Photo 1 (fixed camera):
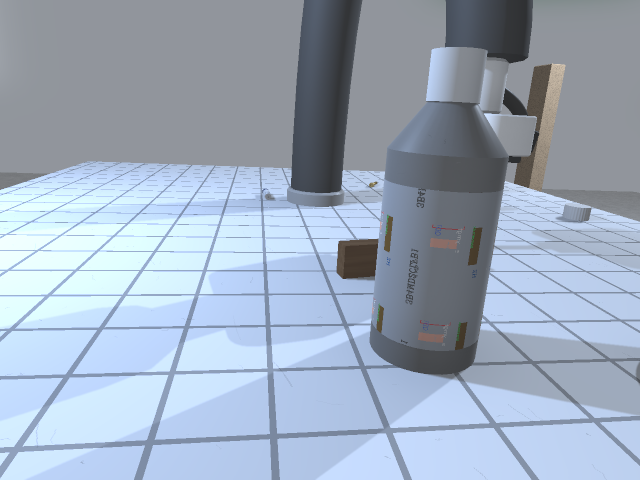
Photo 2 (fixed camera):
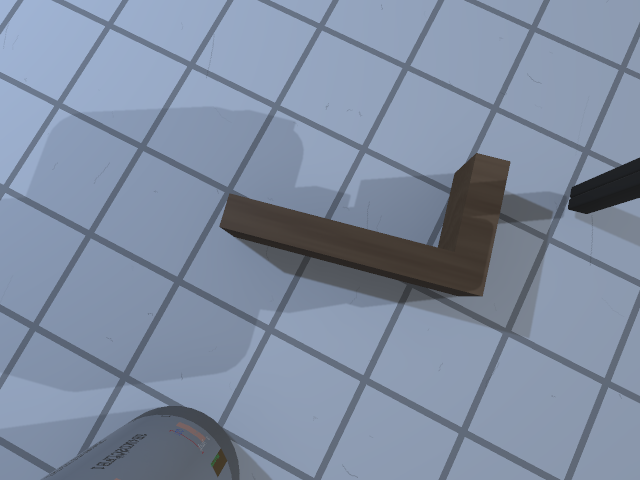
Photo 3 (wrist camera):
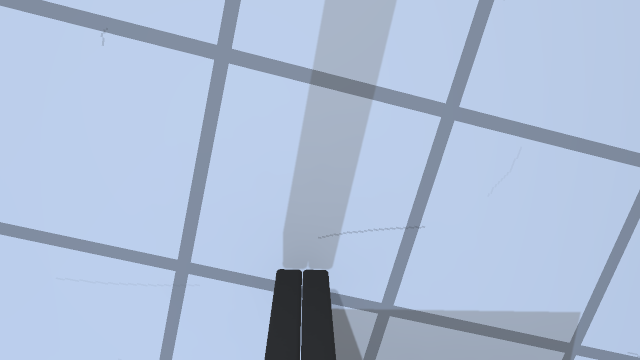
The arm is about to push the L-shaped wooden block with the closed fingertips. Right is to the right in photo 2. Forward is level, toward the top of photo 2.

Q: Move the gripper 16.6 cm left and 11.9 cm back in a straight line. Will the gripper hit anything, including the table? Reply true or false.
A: true
